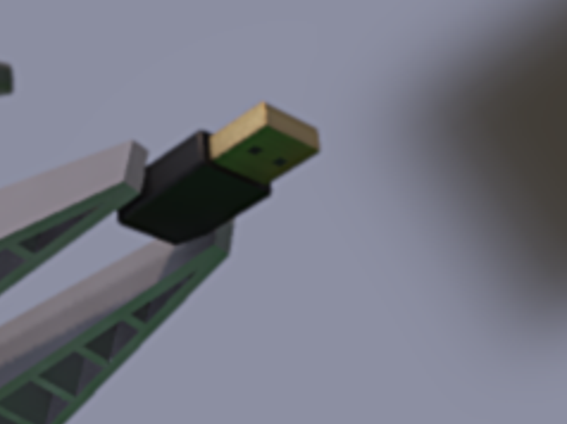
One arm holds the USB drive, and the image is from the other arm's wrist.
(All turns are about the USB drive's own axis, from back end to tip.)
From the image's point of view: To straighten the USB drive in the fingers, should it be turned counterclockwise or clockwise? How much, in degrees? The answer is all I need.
Clockwise, 16 degrees

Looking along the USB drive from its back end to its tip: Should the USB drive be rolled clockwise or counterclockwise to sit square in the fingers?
Counterclockwise

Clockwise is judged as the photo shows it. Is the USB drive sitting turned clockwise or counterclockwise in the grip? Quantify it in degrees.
Counterclockwise, 16 degrees
